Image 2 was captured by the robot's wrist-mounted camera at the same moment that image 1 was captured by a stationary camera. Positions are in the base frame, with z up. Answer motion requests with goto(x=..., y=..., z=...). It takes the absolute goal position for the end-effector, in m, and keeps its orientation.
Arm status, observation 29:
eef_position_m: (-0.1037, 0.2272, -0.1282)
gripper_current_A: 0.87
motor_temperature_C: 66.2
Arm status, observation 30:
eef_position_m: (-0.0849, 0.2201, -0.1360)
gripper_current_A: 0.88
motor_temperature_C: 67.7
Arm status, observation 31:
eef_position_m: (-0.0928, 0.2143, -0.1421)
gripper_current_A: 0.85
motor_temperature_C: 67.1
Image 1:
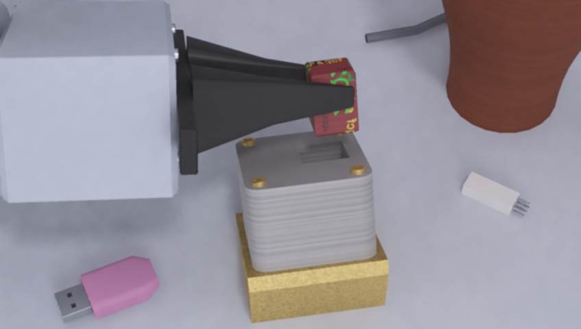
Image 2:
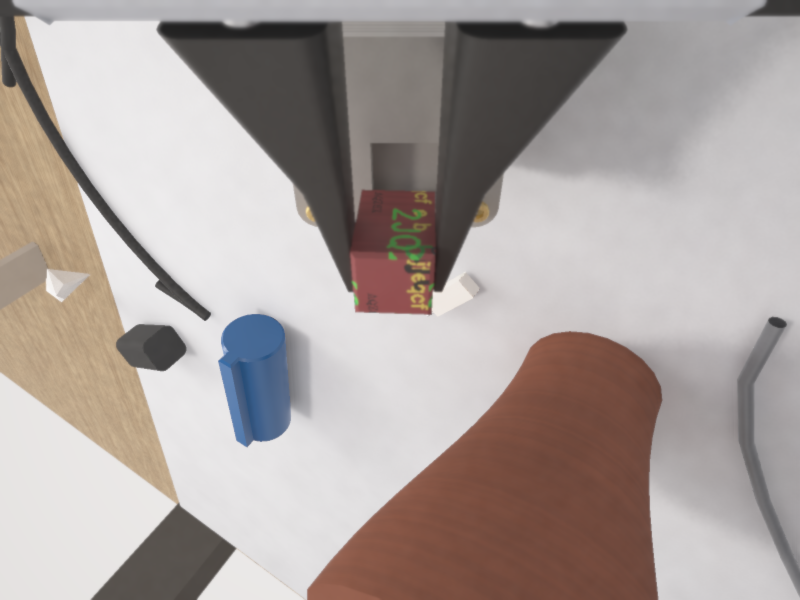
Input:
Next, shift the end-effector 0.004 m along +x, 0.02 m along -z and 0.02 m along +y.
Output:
goto(x=-0.0888, y=0.2343, z=-0.1621)

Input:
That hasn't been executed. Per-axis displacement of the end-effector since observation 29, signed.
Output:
(0.0109, -0.0129, -0.0139)

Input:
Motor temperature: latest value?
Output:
67.1 C
